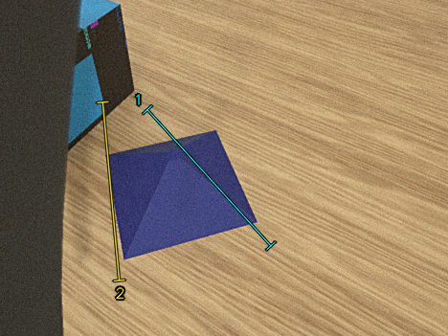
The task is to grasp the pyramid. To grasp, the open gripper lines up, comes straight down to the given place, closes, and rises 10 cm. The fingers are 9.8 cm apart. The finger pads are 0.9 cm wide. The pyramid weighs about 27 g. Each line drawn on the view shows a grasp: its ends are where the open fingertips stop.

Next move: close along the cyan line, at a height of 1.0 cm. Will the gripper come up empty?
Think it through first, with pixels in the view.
Open fingertips: [147, 109] and [270, 245]
Way in: clear.
The fingers overlap it by 1.1 cm from their tips.
They meet a corner or a slope.
That's too steep for friction to hold.
Answer: Yes.
